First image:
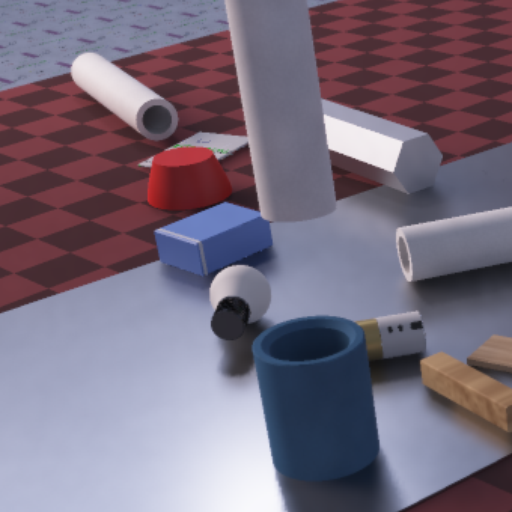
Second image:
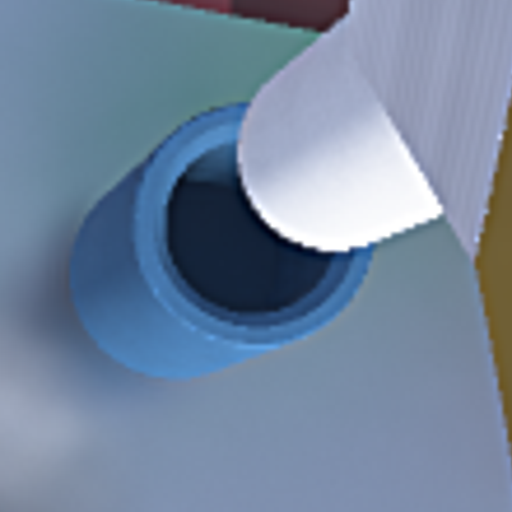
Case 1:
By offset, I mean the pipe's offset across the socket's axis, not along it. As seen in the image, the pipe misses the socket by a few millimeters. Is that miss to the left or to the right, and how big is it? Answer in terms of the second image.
To the left, 3.8 mm

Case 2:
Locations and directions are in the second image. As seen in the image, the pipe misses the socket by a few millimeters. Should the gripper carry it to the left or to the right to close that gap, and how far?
To the right, 3.8 mm

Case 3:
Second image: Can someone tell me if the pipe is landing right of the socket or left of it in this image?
It's landing left of it.

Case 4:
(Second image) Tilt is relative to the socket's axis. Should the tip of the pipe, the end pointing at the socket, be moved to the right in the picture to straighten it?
No

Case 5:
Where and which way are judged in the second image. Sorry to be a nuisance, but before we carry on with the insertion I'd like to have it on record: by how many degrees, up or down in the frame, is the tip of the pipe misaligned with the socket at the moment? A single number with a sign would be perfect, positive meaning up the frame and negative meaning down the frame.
+4°

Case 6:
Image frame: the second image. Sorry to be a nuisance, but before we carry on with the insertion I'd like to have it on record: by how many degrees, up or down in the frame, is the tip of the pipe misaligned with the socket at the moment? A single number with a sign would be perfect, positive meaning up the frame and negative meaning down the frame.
+4°
